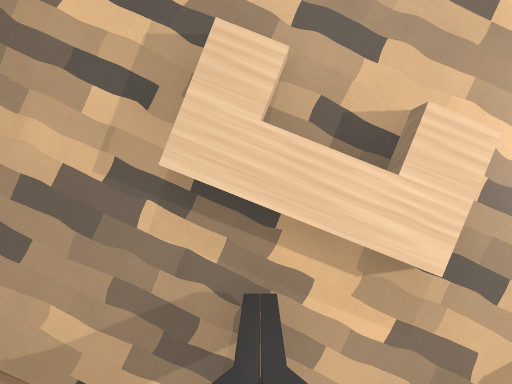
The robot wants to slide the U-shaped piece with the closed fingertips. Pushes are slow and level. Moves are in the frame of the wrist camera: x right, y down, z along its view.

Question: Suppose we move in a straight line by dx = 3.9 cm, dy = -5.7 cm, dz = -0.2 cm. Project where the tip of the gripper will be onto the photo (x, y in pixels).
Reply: (356, 171)

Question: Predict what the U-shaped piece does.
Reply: It slides, and turns counterclockwise by about 30° (seen from above).
